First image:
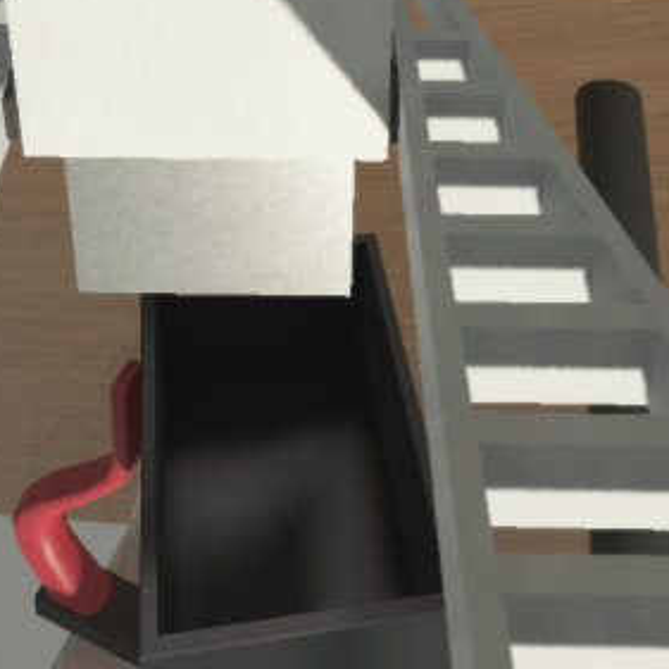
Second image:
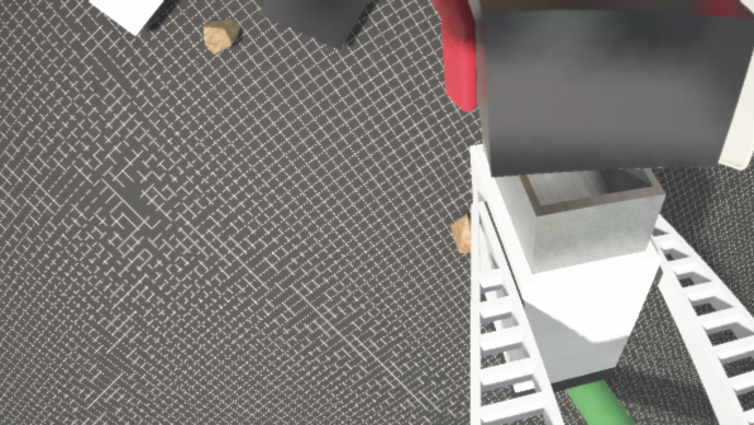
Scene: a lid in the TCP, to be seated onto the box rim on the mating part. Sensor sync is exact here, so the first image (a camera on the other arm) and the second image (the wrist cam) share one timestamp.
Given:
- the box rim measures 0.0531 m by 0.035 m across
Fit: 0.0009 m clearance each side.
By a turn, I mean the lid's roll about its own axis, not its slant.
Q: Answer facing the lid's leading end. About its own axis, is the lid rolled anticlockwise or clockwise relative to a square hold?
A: Anticlockwise
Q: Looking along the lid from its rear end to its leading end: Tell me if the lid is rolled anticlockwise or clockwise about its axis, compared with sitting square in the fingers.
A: Clockwise
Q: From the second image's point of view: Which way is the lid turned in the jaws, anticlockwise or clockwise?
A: Clockwise
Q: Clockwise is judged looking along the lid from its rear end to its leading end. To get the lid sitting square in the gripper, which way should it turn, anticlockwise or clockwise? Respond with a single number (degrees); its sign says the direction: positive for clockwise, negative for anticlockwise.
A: -30.1
